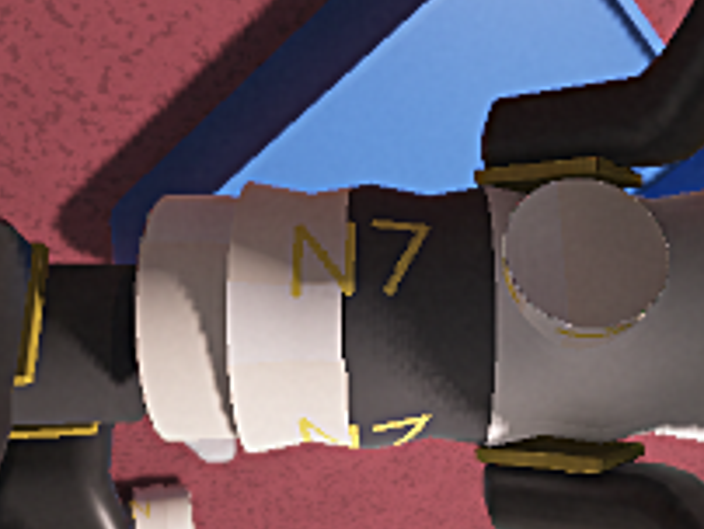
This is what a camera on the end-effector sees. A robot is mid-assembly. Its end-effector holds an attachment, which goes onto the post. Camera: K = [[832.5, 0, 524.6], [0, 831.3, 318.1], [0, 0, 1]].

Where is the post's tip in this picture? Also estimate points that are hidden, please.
(137, 342)
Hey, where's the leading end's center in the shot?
(170, 317)
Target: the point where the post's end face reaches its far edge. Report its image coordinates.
(159, 341)
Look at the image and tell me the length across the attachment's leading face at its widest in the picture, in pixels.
244 px
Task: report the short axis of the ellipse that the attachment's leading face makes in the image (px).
66 px
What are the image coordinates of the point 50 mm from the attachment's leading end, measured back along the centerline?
(638, 315)
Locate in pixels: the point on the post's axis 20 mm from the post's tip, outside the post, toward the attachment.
(322, 341)
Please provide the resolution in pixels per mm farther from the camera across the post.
2.8
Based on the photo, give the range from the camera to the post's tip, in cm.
10.2 cm
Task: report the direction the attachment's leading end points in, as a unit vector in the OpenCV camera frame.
[-0.99, 0.00, -0.15]
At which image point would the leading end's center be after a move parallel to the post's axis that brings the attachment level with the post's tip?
(115, 317)
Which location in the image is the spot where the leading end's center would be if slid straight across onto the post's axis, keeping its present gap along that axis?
(187, 342)
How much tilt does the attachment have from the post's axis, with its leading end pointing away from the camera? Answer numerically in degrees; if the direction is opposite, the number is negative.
0
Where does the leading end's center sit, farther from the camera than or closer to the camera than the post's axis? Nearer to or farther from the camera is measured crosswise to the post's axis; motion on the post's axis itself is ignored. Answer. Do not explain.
closer
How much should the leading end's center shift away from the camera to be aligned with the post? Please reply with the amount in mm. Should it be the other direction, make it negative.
7
